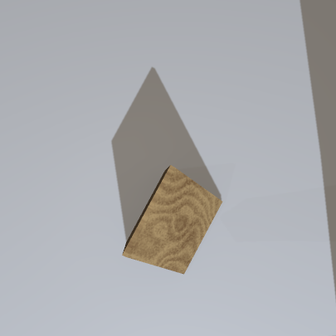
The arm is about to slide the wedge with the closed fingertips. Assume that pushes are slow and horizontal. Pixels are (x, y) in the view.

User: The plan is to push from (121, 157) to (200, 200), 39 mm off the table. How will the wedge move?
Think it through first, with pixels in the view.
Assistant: In the view, it goes mostly right.
The center of mass is at (167, 219). Projected to the push's height, it's at (170, 222).
The push's line passes above the center of mass.
Pushing right, above the center of mass, turns it clockwise.
Answer: It slides, and turns clockwise by about 50° (seen from above).
